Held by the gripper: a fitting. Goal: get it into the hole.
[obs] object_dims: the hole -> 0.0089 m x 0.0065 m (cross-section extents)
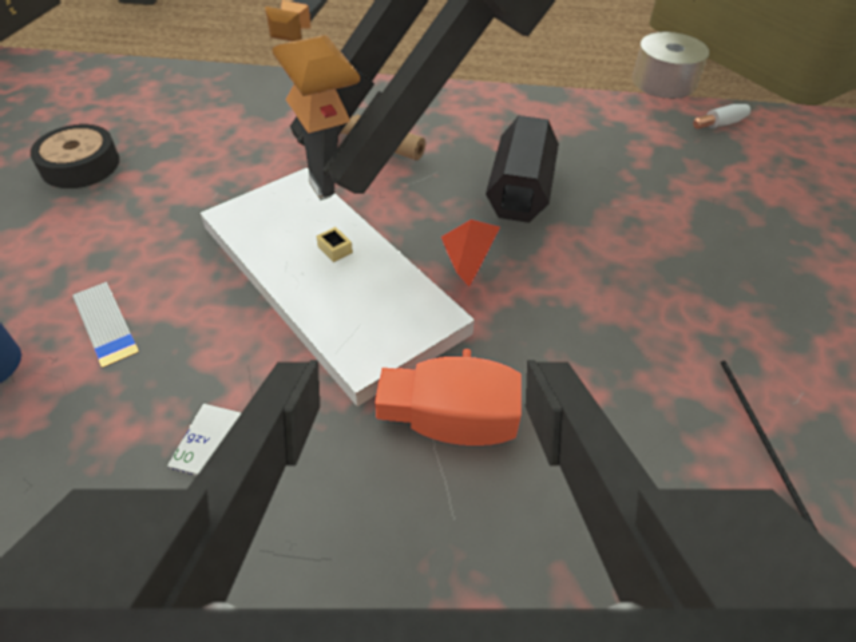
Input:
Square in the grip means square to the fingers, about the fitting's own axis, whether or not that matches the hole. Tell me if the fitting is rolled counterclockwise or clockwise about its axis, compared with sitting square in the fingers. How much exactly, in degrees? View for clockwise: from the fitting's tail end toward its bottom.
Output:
Clockwise, 3°
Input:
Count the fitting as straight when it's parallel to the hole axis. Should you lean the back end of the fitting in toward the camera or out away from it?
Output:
away
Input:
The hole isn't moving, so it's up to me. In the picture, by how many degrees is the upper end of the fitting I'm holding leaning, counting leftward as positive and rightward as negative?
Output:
-4°
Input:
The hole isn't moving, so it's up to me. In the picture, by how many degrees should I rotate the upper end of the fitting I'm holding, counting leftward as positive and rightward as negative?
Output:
4°
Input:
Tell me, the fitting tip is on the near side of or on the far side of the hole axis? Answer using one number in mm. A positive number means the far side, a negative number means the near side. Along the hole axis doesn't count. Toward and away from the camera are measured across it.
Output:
-5.4
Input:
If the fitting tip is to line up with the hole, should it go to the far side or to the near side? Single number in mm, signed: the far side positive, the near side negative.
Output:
+5.4
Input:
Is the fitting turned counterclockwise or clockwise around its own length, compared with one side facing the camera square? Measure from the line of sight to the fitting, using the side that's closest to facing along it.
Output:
Counterclockwise
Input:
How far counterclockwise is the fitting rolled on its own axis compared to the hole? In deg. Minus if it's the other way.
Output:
-9
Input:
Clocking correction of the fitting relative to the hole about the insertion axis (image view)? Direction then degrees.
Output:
CCW 9 deg
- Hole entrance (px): (333, 238)
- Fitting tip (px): (322, 194)
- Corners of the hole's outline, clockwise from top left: (320, 236), (334, 229), (346, 241), (333, 248)
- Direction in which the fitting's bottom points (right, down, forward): [-0.09, 0.59, 0.81]
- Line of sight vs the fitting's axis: 47°
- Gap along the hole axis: 26.2 mm
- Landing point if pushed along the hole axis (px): (329, 248)
